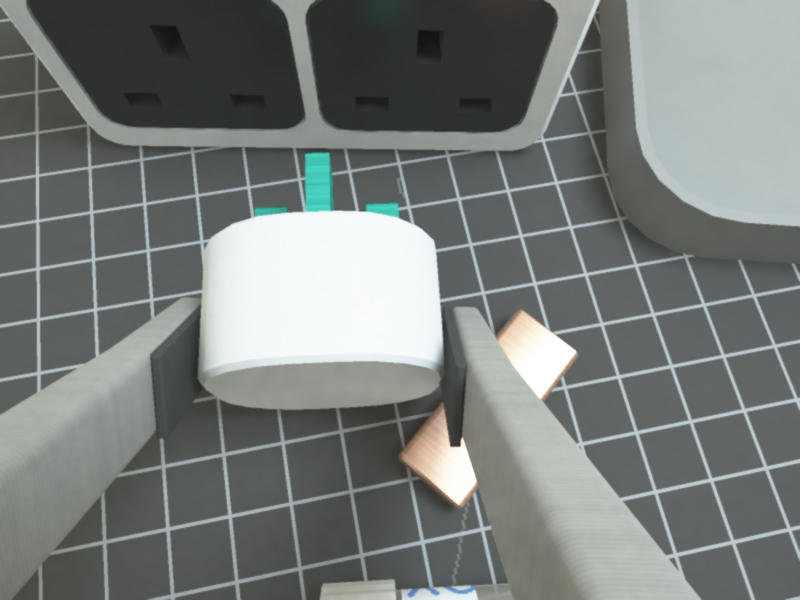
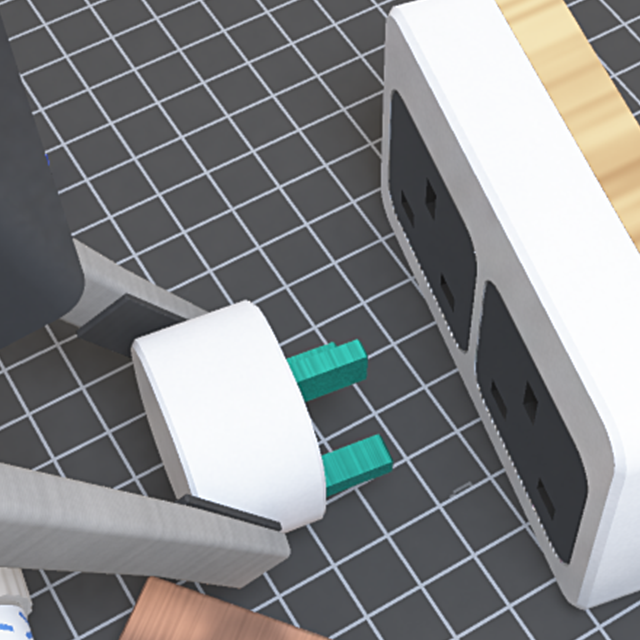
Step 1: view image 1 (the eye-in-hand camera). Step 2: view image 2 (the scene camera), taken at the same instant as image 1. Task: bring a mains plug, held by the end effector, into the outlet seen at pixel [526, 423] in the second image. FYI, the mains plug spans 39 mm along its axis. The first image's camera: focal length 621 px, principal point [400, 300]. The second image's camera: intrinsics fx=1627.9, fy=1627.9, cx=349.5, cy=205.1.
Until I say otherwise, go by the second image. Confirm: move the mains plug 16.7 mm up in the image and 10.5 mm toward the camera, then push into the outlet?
No. That move goes the wrong way. Swing the mains plug's back end 3° up in the image, pivoting on its leading end. Shift the mains plug 16.7 mm down in the image and 10.5 mm toward the camera. Then slide it straight in.
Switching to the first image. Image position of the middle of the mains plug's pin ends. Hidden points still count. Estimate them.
[323, 184]
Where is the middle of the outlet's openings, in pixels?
[426, 74]
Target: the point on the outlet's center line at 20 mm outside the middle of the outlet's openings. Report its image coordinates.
[428, 162]
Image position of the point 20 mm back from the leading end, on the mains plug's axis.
[325, 284]
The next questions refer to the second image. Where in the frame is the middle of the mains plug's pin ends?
[364, 379]
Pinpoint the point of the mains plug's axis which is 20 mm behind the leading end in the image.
[264, 416]
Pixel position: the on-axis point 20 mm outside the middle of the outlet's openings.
[424, 457]
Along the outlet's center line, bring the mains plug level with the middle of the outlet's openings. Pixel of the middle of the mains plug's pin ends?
[484, 341]
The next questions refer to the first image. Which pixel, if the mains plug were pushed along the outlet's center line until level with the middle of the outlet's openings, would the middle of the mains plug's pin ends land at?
[328, 78]
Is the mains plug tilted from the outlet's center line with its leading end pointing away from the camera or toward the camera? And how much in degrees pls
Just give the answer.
0°
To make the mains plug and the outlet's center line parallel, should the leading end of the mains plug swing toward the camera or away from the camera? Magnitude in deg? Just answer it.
0°
